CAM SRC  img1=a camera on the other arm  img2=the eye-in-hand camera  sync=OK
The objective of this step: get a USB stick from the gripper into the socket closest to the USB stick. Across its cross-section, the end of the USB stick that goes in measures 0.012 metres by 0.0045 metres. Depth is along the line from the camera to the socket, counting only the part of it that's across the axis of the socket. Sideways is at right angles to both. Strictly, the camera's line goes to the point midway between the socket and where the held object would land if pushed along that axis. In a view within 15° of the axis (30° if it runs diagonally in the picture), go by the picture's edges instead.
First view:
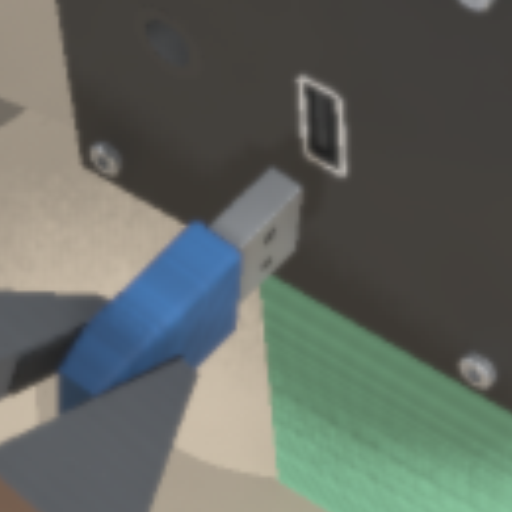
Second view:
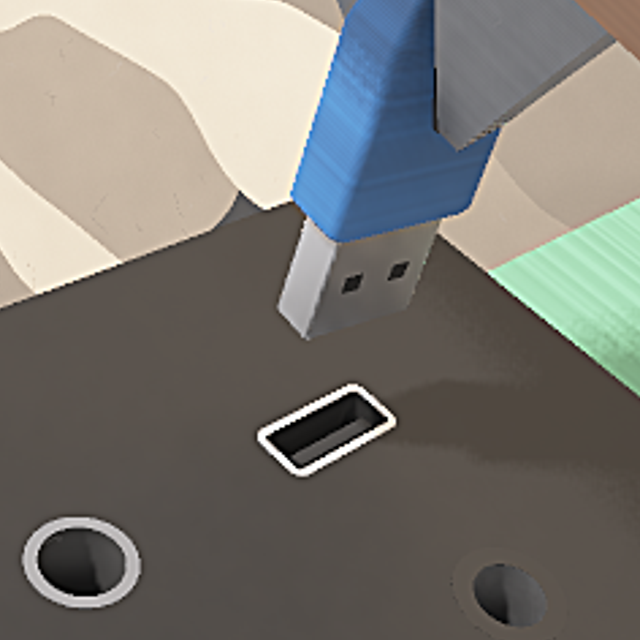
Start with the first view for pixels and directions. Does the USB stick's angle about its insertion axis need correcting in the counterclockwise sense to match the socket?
Yes.
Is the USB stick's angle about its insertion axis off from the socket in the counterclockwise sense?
No.
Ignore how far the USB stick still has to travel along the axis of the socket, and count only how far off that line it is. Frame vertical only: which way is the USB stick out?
Toward the bottom
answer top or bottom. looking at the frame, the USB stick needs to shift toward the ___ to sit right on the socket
top
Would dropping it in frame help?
No
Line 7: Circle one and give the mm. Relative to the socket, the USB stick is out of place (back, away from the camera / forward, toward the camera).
Forward, toward the camera, 1 mm
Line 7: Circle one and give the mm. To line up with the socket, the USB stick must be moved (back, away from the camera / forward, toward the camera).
Back, away from the camera, 1 mm
